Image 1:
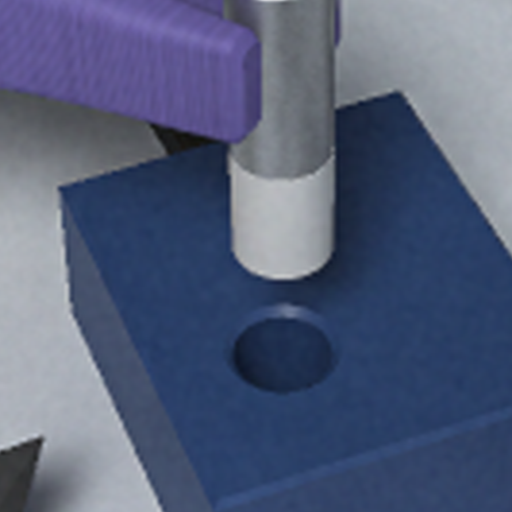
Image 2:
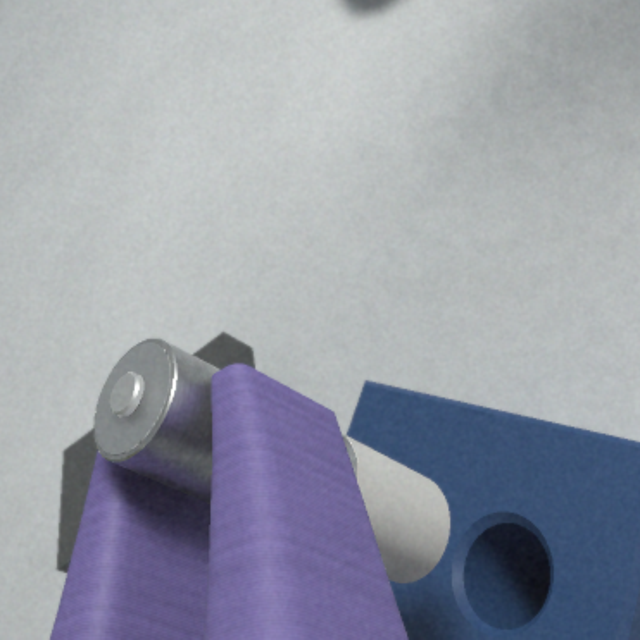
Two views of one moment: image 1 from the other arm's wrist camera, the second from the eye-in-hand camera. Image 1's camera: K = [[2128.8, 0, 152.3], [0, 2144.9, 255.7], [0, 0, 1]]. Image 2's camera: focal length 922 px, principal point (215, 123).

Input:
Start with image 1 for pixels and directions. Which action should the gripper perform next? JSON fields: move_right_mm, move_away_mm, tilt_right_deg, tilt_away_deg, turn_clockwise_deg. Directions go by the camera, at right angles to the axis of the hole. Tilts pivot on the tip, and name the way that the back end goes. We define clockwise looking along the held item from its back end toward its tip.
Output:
{"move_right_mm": -0.1, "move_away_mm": -0.1, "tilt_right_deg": 1, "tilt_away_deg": 0, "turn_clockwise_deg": 0}

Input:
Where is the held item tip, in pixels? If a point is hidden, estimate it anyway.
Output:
(283, 244)

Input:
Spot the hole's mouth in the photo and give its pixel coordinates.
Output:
(282, 348)

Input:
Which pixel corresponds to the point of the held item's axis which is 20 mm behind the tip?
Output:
(281, 139)

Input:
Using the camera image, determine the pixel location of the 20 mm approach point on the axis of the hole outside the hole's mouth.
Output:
(282, 254)

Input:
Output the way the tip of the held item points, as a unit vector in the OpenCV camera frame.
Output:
[0.05, 0.70, 0.71]

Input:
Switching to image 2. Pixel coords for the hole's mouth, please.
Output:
(500, 572)

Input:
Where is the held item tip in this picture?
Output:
(408, 527)

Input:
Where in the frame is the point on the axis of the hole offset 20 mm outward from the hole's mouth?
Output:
(417, 531)

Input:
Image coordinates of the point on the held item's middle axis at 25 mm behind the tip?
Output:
(284, 469)

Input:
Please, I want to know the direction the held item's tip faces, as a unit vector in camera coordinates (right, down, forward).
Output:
[0.72, 0.50, 0.48]

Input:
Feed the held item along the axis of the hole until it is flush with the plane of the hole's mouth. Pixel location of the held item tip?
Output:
(499, 572)

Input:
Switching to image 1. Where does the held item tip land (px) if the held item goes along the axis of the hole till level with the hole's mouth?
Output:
(283, 347)

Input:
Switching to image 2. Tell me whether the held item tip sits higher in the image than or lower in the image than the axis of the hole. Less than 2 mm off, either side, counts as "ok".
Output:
ok
